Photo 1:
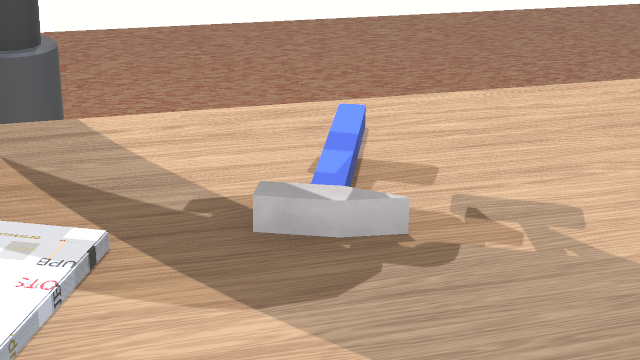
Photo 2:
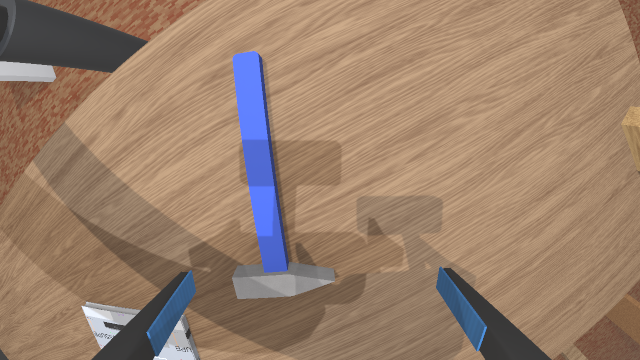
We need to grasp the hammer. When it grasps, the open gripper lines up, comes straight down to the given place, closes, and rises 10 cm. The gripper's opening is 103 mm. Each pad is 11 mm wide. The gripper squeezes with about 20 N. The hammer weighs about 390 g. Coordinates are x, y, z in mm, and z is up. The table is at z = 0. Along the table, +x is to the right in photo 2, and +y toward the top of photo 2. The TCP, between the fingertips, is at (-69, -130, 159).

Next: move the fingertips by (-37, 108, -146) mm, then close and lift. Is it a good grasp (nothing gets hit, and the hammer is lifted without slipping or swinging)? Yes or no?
No
